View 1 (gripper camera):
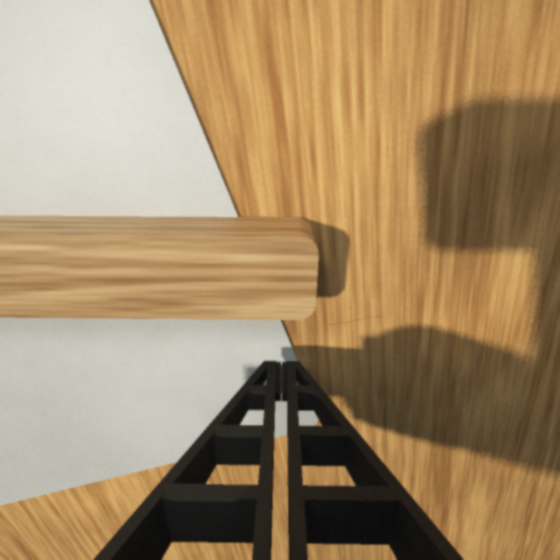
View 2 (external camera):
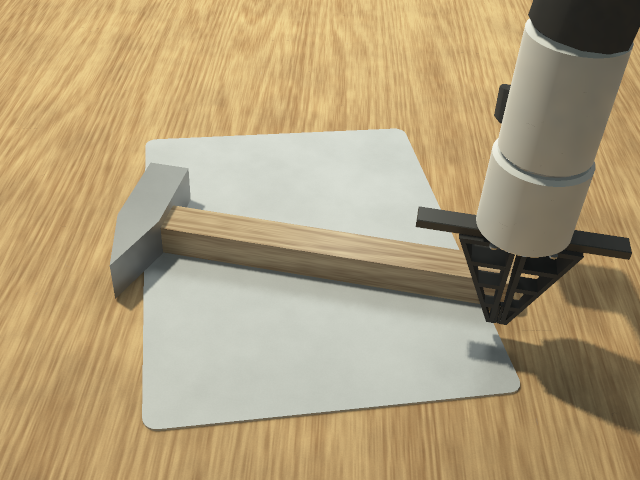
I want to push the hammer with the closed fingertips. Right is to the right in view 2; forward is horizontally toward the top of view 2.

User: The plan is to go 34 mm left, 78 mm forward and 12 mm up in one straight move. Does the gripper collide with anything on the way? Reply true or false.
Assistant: true
